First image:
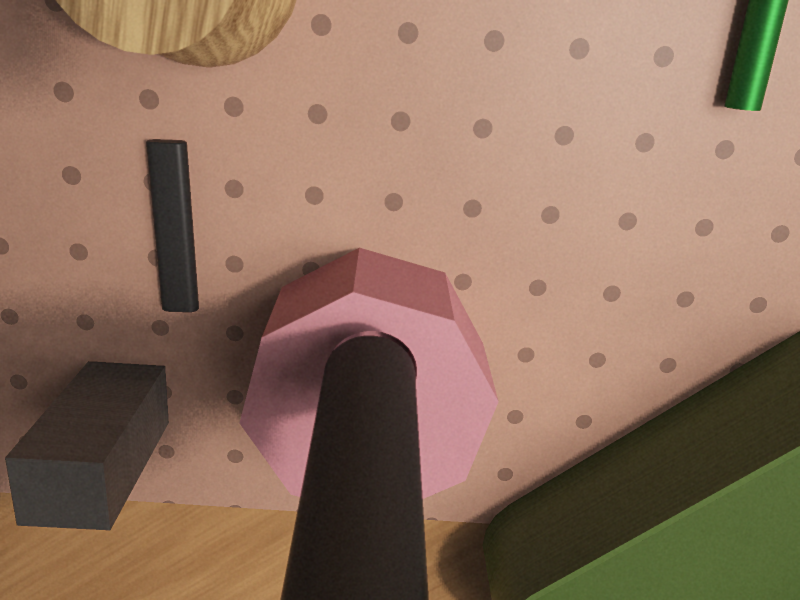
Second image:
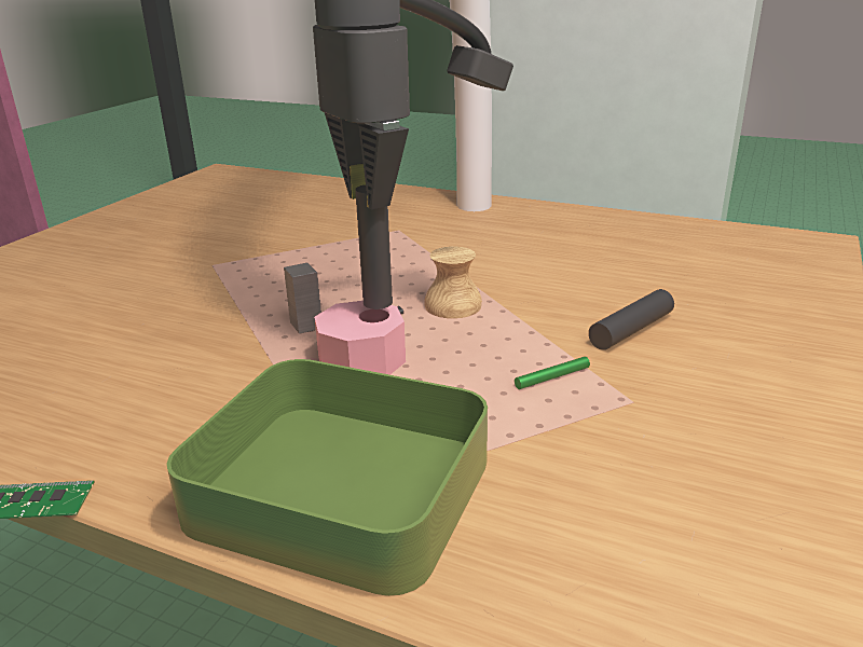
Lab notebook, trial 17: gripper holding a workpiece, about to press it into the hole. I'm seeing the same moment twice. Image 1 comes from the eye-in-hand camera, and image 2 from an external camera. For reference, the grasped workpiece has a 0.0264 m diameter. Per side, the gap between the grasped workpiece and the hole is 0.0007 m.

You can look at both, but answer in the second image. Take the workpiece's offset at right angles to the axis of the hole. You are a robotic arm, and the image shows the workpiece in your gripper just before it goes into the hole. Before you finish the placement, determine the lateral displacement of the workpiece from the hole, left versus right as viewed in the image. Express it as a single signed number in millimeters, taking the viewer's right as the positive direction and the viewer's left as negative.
+4.1 mm
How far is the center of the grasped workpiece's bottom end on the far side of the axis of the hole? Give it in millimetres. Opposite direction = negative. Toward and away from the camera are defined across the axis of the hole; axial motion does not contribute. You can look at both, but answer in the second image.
2.3
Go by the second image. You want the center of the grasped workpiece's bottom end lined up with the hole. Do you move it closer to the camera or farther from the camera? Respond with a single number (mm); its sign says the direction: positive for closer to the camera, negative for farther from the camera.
2.3
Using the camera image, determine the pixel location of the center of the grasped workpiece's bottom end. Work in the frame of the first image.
(369, 376)
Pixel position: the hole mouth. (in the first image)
(372, 371)
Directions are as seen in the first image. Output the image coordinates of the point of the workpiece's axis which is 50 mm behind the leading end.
(362, 485)
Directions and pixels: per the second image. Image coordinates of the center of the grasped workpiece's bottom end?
(377, 302)
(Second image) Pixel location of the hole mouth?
(374, 315)
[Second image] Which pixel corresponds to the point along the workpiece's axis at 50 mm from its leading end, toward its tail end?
(374, 250)
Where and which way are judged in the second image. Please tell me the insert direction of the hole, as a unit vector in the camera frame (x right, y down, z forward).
[0.02, 0.89, 0.46]
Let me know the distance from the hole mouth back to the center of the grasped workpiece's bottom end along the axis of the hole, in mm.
11.5 mm
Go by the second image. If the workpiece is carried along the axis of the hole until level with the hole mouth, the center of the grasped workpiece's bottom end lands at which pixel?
(378, 314)
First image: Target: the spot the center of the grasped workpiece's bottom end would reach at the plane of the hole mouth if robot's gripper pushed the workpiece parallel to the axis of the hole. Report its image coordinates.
(370, 358)
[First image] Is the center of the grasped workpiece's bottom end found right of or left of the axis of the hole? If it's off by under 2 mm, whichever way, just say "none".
none
